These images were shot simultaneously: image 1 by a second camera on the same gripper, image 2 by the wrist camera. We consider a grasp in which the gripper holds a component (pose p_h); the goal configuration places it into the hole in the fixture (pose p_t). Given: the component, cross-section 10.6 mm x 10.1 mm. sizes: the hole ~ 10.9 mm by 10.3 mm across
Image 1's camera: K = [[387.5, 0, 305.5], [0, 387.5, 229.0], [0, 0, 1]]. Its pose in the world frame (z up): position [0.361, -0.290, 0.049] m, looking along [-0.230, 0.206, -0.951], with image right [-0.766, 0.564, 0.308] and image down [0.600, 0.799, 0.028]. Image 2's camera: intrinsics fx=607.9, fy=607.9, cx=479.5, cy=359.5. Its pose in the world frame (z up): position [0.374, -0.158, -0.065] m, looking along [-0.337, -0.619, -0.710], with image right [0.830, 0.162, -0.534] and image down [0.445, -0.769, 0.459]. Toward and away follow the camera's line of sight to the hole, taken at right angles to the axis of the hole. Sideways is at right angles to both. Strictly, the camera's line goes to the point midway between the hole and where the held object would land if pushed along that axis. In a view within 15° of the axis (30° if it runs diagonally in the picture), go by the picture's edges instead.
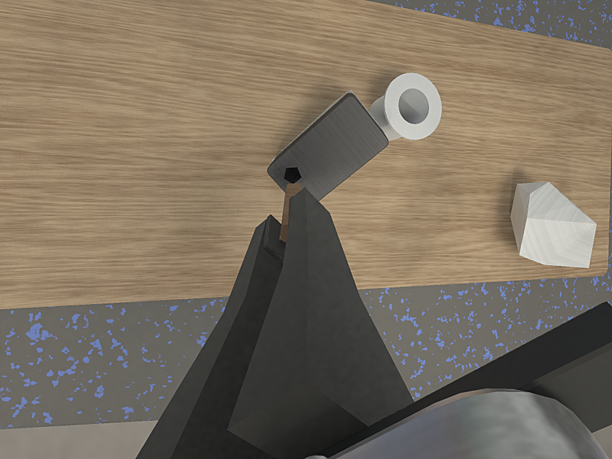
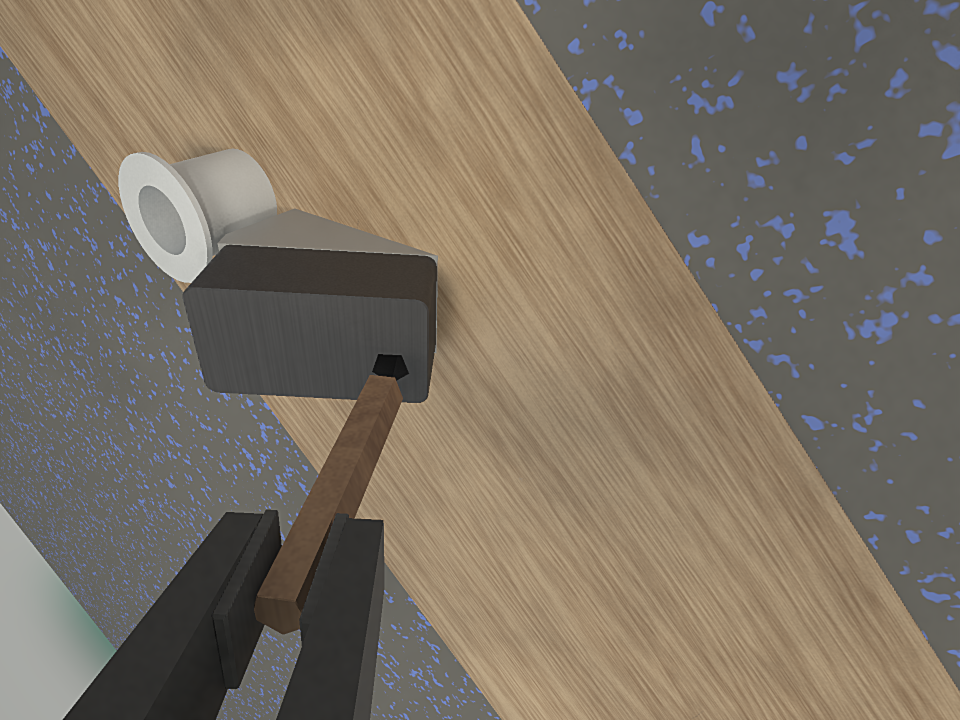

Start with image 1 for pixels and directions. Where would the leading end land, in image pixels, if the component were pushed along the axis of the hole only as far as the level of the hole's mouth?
(297, 182)
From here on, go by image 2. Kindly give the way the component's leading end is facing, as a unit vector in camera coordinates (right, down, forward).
[0.13, -0.53, 0.84]
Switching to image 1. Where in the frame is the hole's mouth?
(292, 175)
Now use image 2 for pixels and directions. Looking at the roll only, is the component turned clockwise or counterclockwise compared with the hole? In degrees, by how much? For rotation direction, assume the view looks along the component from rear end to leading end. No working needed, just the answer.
0°
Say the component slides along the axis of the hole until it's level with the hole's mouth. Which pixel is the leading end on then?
(392, 352)
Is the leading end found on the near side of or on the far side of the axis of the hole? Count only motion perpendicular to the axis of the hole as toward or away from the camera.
Near side
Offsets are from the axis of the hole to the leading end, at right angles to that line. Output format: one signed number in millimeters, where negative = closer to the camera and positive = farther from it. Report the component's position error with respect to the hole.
-5.5
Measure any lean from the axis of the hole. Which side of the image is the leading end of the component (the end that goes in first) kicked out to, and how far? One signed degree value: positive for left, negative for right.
-7°
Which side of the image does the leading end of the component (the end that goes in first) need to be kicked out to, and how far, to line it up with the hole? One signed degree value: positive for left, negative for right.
7°
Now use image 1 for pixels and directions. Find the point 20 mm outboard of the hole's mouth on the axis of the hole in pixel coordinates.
(287, 184)
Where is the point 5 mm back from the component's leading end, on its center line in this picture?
(293, 193)
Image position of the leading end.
(293, 191)
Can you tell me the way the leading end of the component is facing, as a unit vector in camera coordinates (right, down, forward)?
[-0.02, -0.35, 0.94]
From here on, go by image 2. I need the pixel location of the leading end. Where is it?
(383, 390)
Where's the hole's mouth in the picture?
(390, 367)
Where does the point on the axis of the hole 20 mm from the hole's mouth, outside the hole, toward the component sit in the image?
(379, 412)
